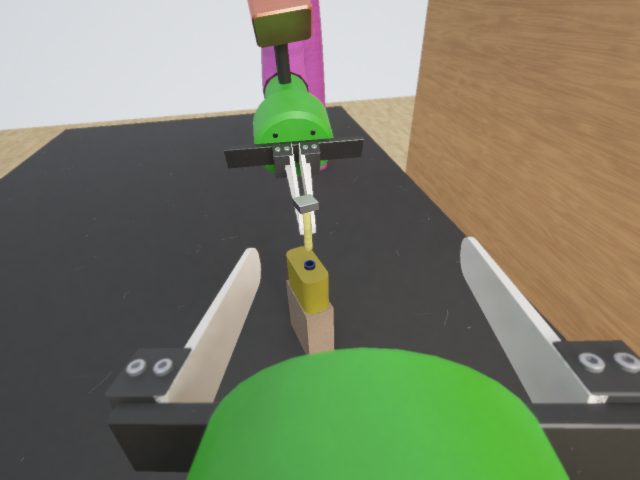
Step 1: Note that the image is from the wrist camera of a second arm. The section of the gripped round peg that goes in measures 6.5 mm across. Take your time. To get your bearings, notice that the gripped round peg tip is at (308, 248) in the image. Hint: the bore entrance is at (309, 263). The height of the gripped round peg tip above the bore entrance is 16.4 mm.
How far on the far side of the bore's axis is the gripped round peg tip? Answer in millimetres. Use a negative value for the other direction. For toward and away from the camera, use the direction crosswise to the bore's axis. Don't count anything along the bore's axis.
0.0
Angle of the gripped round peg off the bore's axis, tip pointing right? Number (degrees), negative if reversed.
0
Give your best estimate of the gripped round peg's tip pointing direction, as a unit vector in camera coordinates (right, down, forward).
[0.03, 0.81, 0.59]
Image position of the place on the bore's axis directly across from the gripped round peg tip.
(308, 248)
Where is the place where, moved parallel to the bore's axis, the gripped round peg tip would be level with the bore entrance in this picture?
(309, 263)
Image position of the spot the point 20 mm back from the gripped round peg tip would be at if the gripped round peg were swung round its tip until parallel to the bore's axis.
(307, 228)
